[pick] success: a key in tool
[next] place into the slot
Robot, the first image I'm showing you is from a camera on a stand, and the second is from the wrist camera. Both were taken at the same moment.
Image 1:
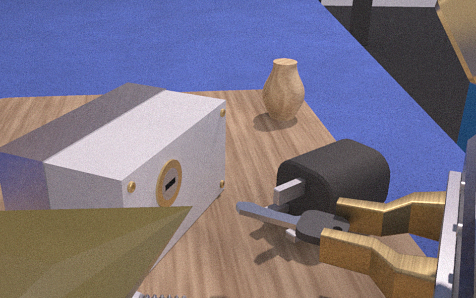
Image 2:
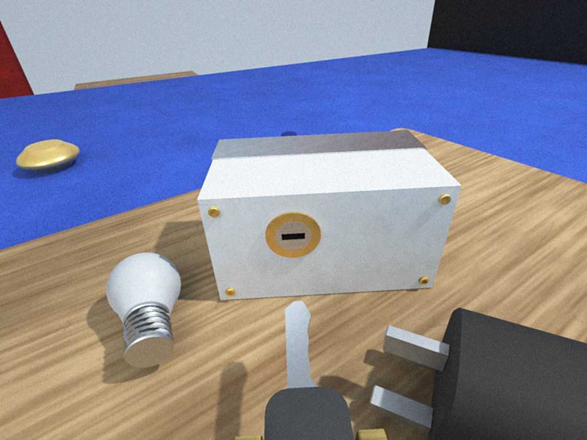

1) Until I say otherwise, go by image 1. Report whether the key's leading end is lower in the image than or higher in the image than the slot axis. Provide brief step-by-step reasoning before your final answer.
Tip at (237, 205), slot at (170, 184)
Gap along the axis ≈ 33.0 mm
Pushed straight in, it lands at (170, 189)
Its miss has a component of 5.7 px down in the image
Scale that way ≈ 2.2 px/mm
Offset = 5.7 / 2.2 = 2.6 mm
=> Lower

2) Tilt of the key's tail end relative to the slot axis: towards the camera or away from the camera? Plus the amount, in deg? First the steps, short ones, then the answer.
If it were straight, the key would be seen about 71° from end-on
It's seen about 73° from end-on
Its tail end leans 73 - 71 = 2° away from the camera, so its tip points towards the camera
=> 2° away

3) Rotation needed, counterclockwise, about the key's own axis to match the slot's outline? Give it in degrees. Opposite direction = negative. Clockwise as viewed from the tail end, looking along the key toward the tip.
1

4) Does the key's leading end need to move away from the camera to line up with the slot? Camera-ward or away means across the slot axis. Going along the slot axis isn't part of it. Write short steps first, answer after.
Image 1: tip at (237, 205), slot at (170, 184)
Image 2: tip at (298, 303), slot at (293, 236)
Let g be the gap along the axis, d the offset away from image 1's camera, and s the offset downward in image 1
s ≈ 2.6 mm
In image 1 it looks 30.4 mm out along the axis: 0.9 g + 0.44 d = 30.4
In image 2 it looks 0.0 mm across the axis (right is positive): 0.83 d - 0.56 s = 0.0
Solving: g = 32.9 mm, d = 1.8 mm
=> No
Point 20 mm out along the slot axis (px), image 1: (210, 193)
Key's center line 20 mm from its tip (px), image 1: (280, 217)
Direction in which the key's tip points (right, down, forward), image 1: [-0.92, -0.22, 0.32]
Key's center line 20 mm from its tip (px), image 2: (302, 360)
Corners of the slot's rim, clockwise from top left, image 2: (281, 234), (304, 232), (304, 238), (281, 240)
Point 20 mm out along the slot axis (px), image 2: (295, 269)
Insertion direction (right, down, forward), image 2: [-0.04, -0.55, 0.83]
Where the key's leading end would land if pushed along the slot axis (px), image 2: (293, 242)
